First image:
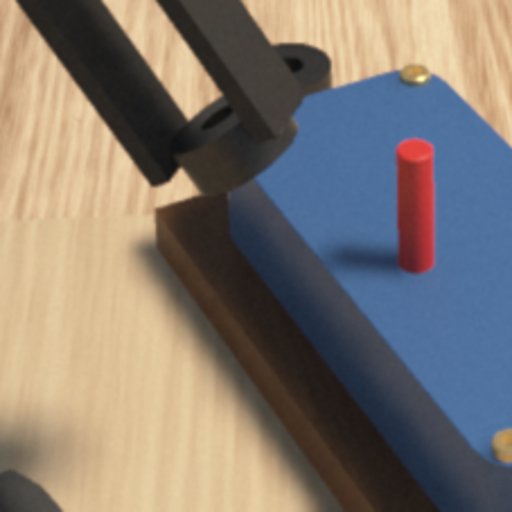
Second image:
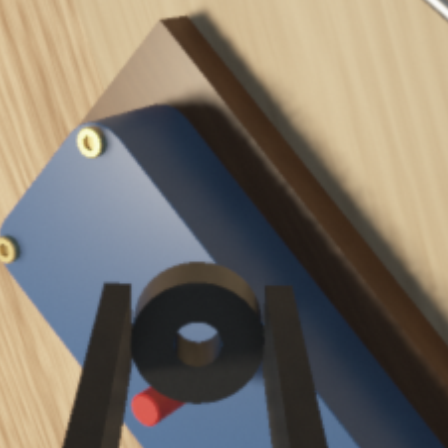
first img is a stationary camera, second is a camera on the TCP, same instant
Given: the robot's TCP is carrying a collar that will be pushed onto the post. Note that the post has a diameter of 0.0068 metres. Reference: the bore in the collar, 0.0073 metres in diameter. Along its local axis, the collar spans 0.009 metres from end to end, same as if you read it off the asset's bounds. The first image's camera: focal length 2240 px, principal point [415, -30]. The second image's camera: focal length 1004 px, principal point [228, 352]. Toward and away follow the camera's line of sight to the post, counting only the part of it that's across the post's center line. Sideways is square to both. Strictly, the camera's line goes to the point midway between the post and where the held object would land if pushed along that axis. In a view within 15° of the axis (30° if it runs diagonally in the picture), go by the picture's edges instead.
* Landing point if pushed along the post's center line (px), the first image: [252, 215]
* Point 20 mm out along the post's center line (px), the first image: [413, 55]
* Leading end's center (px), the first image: [249, 159]
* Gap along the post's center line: 11.9 mm
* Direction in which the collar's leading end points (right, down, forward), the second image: [-0.02, -0.42, 0.91]
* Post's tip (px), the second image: [144, 410]
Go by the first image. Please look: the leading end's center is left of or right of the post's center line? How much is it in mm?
Left, 29.2 mm
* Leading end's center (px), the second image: [197, 320]
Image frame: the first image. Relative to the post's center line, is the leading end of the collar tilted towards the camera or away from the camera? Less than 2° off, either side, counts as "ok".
Towards
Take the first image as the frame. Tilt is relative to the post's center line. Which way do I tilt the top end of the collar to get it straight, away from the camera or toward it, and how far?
Toward the camera, 13 degrees
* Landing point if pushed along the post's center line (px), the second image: [237, 297]
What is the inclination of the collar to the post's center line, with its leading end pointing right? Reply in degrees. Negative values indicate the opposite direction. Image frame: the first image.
31
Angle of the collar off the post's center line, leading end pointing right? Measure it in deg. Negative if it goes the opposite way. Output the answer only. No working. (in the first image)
31
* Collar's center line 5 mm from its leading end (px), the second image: [197, 333]
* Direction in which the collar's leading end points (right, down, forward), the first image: [0.53, 0.80, 0.27]
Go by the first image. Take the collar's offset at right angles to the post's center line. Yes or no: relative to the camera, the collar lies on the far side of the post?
No
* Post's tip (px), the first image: [414, 148]
